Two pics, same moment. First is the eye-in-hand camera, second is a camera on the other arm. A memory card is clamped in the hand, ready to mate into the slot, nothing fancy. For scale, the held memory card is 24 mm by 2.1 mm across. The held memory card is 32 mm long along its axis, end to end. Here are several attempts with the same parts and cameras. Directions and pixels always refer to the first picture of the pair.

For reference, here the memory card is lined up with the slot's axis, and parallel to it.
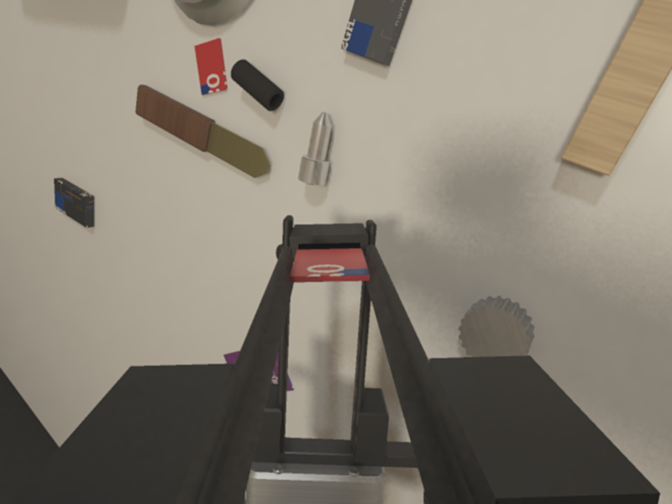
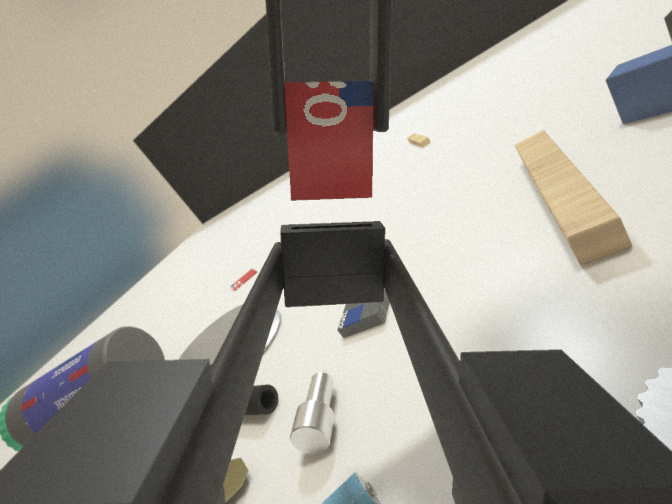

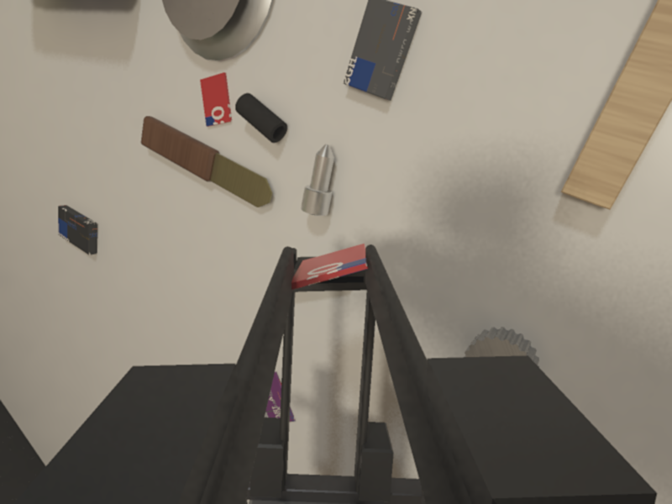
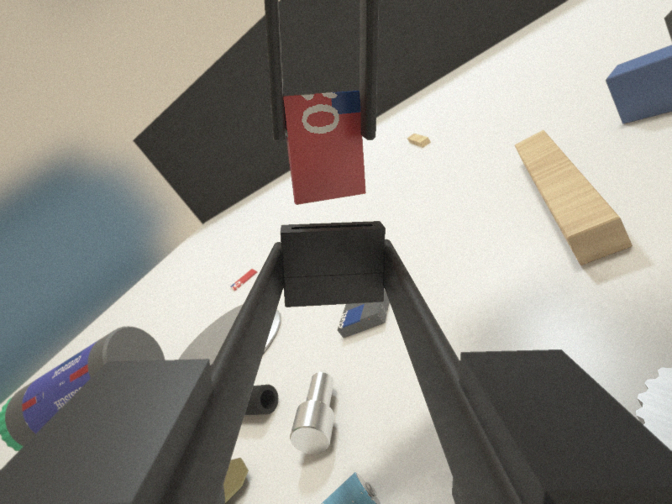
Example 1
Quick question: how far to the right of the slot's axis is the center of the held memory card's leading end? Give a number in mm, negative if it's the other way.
0.5
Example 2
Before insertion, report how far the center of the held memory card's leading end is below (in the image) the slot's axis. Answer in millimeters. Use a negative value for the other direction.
-11.6
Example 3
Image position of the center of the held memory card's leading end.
[334, 254]

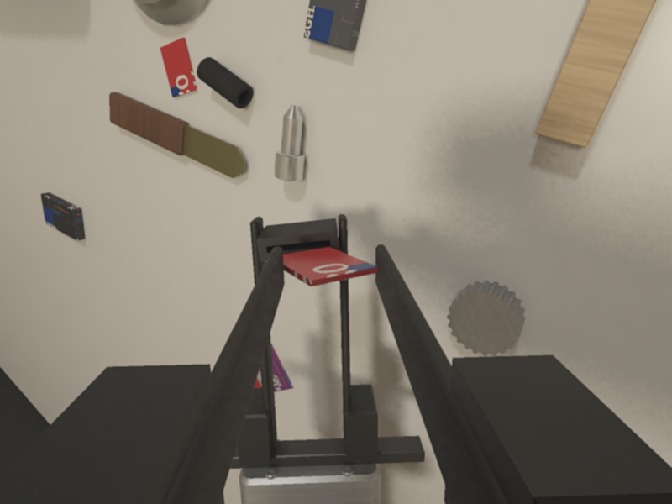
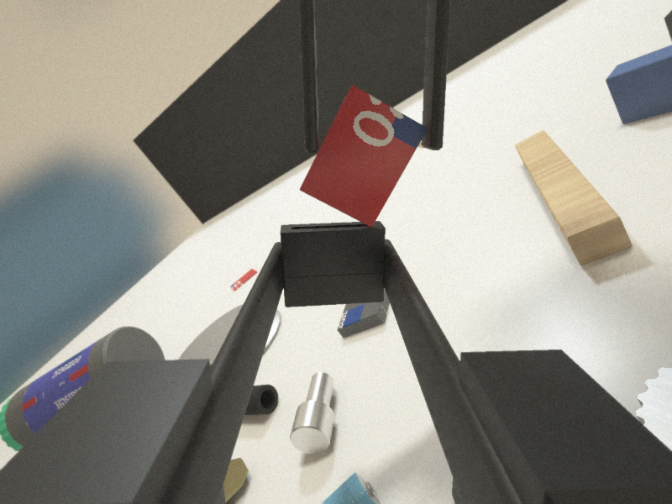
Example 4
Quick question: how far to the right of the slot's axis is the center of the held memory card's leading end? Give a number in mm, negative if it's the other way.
1.5
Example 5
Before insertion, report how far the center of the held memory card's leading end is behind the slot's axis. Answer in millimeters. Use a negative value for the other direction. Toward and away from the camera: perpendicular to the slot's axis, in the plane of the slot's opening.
1.1
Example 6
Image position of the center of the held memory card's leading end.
[300, 254]
